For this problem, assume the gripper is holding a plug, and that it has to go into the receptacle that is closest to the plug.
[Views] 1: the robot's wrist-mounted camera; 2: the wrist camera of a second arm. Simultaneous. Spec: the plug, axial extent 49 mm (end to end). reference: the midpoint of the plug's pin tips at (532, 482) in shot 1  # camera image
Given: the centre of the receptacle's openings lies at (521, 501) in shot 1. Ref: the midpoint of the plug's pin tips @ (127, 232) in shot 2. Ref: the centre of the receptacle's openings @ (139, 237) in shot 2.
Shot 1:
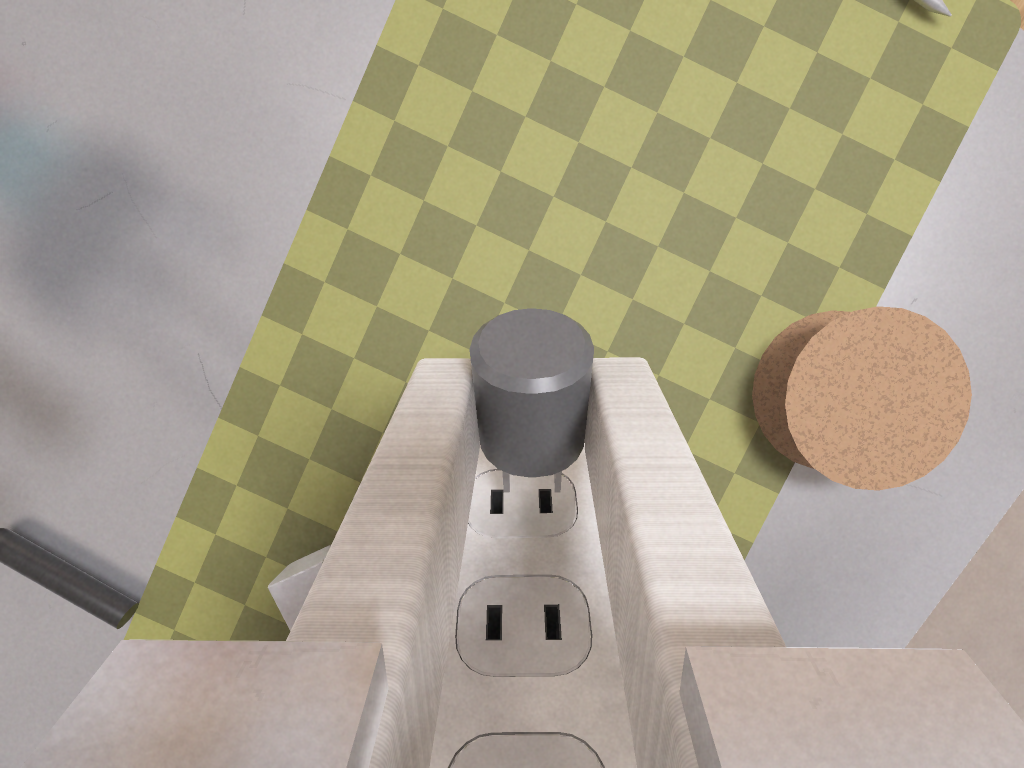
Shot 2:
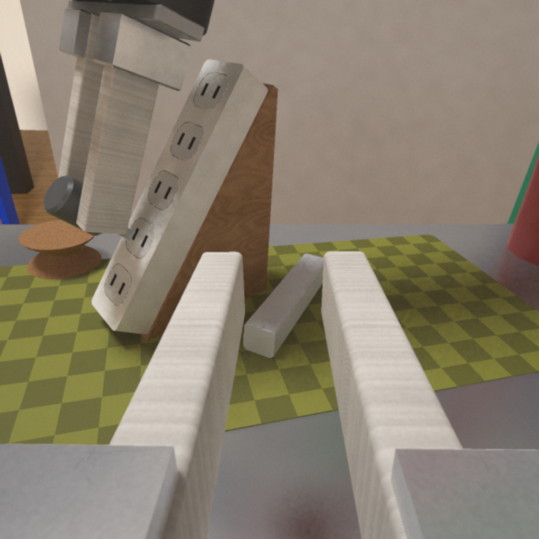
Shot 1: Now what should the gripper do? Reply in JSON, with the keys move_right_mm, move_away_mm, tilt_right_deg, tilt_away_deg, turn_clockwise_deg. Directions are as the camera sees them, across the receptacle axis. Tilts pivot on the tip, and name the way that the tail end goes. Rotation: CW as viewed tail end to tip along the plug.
{"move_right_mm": -2.8, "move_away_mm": 0.3, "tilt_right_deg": 0, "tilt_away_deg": 9, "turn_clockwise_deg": -1}
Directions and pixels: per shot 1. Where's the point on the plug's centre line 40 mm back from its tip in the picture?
(531, 374)
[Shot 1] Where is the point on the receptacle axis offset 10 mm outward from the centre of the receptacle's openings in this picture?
(520, 474)
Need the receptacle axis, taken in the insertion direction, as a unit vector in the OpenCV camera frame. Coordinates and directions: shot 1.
[0.02, 0.78, 0.62]
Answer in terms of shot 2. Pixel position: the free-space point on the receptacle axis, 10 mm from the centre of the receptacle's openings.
(126, 233)
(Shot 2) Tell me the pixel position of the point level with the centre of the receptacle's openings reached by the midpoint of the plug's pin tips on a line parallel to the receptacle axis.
(138, 235)
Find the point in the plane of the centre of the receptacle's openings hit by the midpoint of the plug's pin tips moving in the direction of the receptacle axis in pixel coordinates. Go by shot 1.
(531, 501)
